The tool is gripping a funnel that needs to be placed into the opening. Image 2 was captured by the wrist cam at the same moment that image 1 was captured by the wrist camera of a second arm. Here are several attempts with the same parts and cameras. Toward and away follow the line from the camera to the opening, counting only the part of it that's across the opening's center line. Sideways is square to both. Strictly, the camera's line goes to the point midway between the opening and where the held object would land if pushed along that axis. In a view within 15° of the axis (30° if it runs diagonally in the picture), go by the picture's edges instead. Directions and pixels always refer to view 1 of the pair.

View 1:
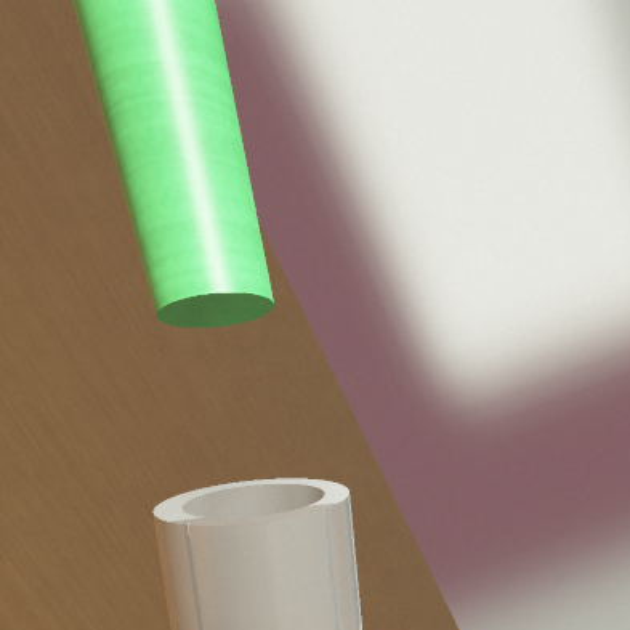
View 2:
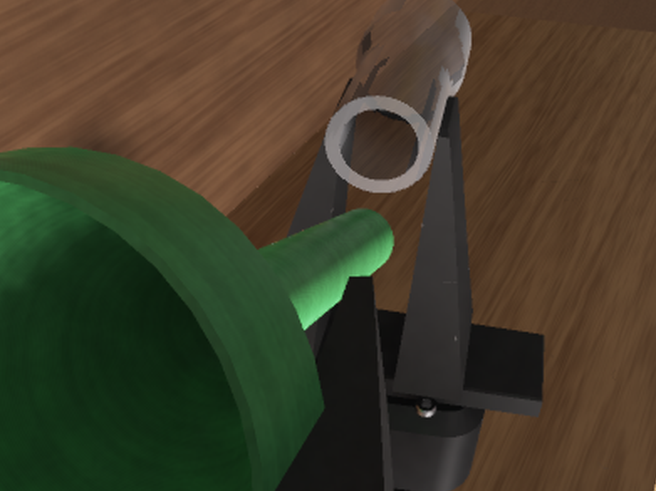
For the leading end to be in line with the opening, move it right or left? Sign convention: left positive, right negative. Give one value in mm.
-1.3
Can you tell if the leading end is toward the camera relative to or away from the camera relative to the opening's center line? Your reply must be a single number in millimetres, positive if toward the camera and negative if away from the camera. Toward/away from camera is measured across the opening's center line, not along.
6.5
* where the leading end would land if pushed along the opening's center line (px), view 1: (243, 517)

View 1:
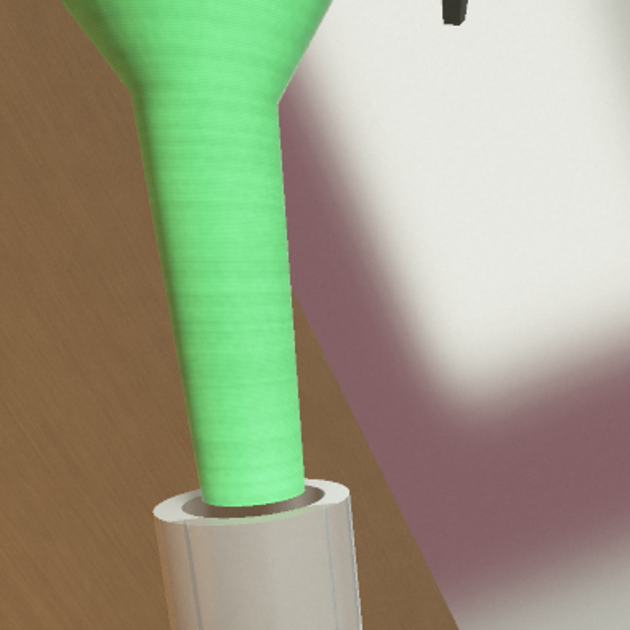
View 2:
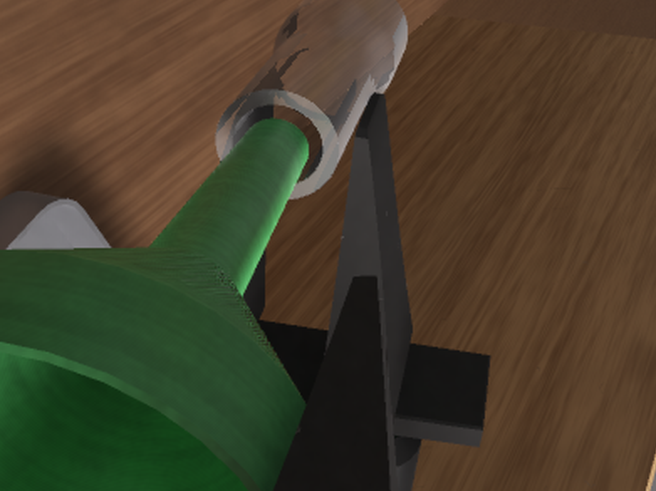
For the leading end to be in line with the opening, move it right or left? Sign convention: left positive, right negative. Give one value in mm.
0.0
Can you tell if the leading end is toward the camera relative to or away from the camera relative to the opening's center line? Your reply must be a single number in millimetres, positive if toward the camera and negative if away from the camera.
0.0
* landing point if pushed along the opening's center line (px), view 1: (255, 499)

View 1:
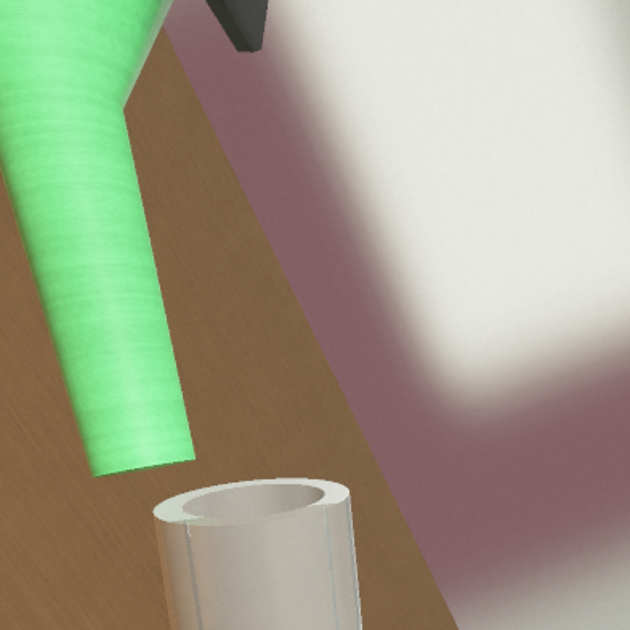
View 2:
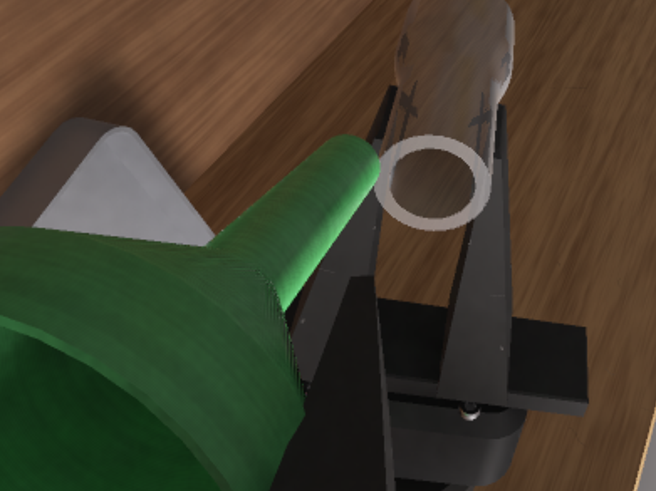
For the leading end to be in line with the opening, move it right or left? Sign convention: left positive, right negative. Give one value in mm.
-9.8
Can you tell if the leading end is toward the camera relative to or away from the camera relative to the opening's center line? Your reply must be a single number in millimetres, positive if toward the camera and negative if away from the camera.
-9.1
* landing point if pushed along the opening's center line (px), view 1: (148, 492)
